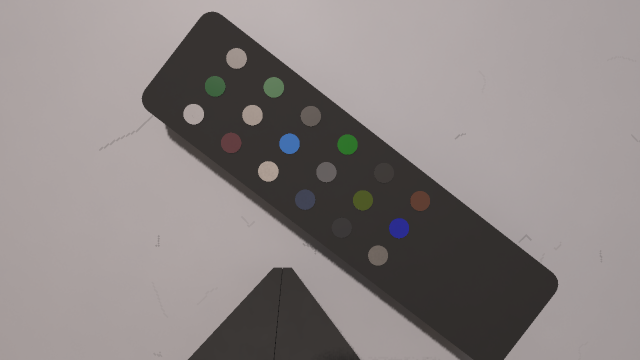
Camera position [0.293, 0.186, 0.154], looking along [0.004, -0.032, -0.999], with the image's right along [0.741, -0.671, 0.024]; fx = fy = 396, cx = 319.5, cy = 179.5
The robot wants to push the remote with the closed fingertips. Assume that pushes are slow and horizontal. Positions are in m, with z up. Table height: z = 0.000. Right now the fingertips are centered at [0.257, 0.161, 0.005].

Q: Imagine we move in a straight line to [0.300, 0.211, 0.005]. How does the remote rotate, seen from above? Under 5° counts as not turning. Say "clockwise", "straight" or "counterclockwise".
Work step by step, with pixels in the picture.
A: The push goes from [283, 283] to [278, 108].
In the picture, it goes mostly up.
The center of mass is at [351, 192].
The push's line passes left of the center of mass.
Pushing up, left of the center of mass, turns it clockwise.
Answer: clockwise

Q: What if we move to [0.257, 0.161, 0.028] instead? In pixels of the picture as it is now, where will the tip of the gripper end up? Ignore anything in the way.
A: [278, 303]
